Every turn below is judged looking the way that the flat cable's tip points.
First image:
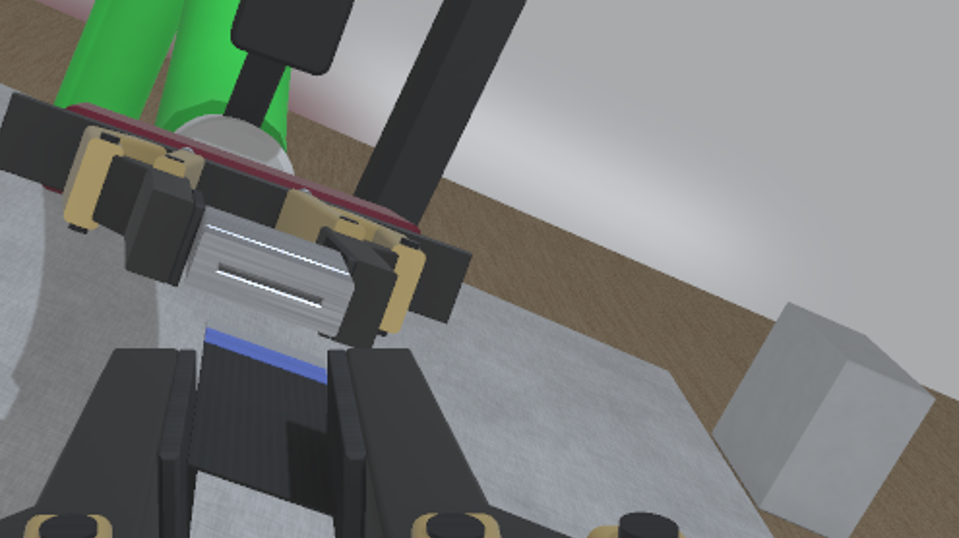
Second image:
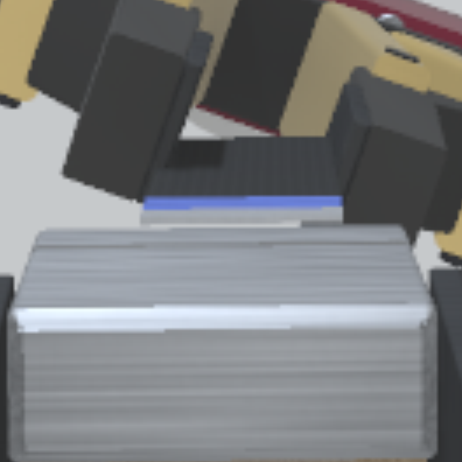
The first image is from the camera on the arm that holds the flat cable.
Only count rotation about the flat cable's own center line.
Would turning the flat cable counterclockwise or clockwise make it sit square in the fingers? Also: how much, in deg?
20° counterclockwise
